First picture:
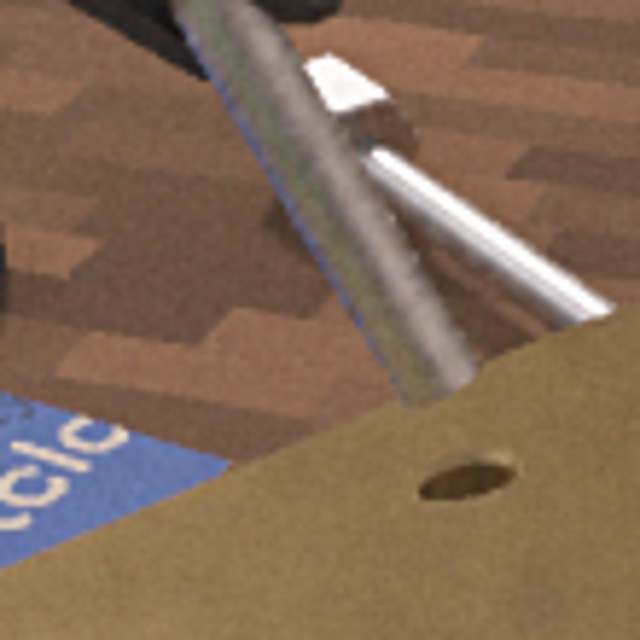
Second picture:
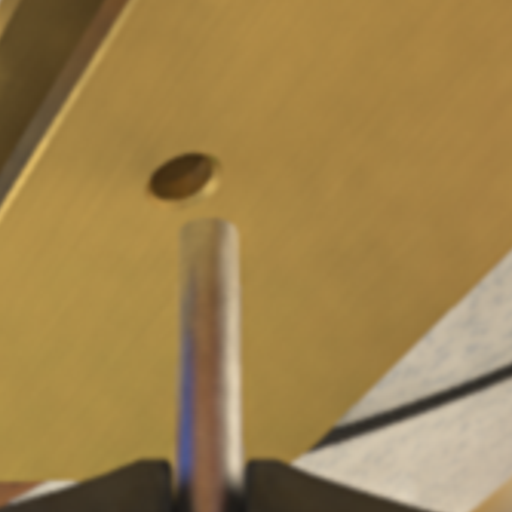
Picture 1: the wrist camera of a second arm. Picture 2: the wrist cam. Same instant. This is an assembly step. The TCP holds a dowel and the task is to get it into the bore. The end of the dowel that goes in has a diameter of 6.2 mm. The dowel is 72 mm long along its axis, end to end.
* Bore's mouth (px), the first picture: (465, 474)
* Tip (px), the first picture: (444, 386)
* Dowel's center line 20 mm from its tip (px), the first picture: (298, 141)
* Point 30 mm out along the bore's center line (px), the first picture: (385, 71)
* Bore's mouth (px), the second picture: (184, 182)
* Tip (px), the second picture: (208, 236)
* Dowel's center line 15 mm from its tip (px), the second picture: (208, 364)
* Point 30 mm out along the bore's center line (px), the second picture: (297, 419)
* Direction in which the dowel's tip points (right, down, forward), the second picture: [0.00, -0.82, 0.57]
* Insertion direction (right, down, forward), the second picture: [-0.35, -0.76, 0.55]
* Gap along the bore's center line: 7 mm
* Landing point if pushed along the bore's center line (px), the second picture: (184, 186)
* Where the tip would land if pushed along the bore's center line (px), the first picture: (463, 478)
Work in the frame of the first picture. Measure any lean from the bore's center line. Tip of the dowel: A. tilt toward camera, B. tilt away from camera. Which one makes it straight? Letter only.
B
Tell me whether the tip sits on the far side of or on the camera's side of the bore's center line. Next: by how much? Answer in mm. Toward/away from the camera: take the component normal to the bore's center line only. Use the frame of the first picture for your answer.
1 mm to the camera's side
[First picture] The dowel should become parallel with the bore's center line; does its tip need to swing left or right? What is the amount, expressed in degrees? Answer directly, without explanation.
19 degrees left
